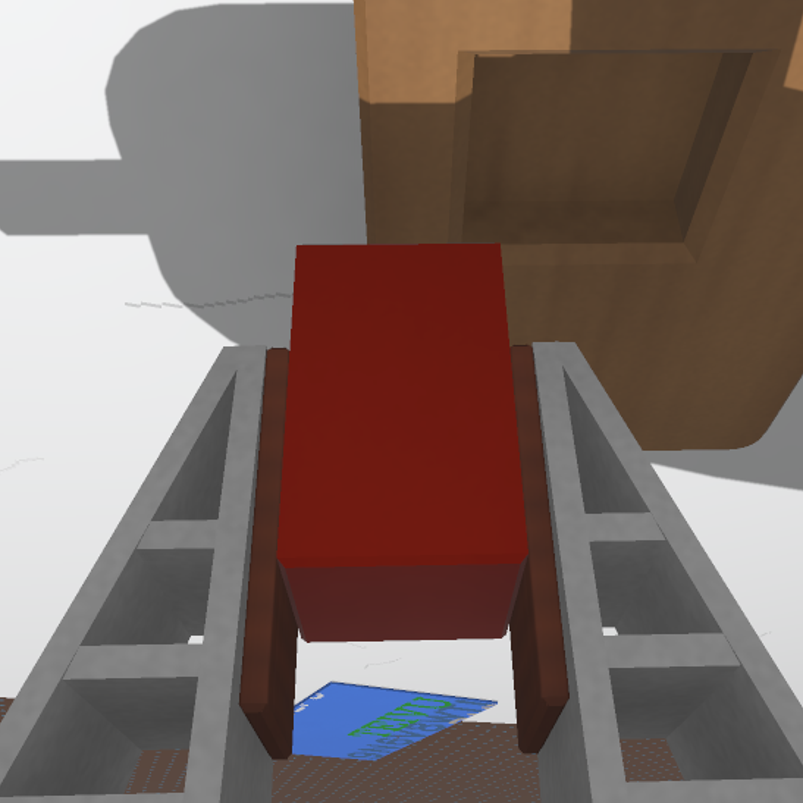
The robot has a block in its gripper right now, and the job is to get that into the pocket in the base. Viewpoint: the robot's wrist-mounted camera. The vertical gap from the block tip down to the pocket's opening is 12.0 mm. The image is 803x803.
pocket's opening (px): (593, 171)
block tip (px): (399, 303)
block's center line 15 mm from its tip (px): (401, 476)
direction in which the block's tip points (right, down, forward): [-0.02, -0.85, 0.53]
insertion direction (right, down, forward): [-0.02, -0.85, 0.53]
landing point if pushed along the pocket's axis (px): (397, 189)
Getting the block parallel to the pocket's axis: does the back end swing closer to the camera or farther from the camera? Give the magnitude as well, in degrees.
0 degrees
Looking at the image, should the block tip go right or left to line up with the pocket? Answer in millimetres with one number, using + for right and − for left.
16.2
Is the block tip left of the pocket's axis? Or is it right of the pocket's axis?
left
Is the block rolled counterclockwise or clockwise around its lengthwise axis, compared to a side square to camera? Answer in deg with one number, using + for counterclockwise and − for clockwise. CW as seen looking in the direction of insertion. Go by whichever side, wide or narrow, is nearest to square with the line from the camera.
0
